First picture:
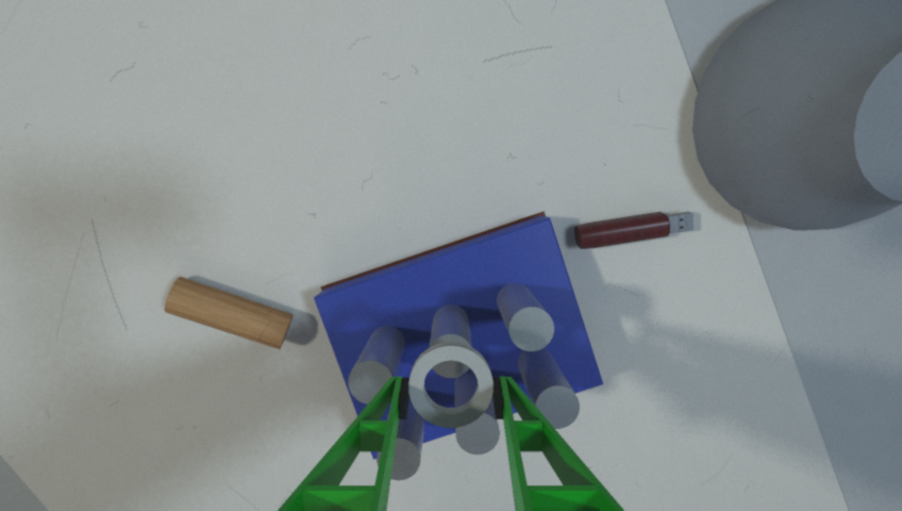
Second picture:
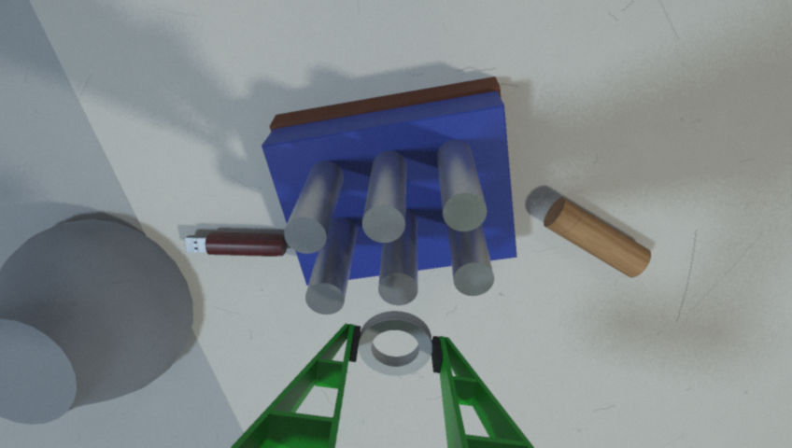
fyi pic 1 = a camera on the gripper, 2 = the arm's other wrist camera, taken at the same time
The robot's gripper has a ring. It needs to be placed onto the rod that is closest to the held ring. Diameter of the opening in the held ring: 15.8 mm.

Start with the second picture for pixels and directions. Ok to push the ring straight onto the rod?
Yes. It's lined up and straight, so slide it straight on.
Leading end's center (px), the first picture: [451, 381]
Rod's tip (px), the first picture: [450, 356]
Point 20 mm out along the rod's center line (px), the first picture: [450, 374]
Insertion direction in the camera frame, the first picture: [0.00, -0.11, 0.99]
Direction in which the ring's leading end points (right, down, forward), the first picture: [0.00, -0.11, 0.99]
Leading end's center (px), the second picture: [395, 338]
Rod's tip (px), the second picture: [398, 289]
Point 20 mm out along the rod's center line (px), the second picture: [396, 323]
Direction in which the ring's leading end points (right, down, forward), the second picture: [0.03, -0.48, 0.87]
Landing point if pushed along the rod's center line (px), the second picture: [397, 289]
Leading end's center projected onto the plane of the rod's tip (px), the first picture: [451, 355]
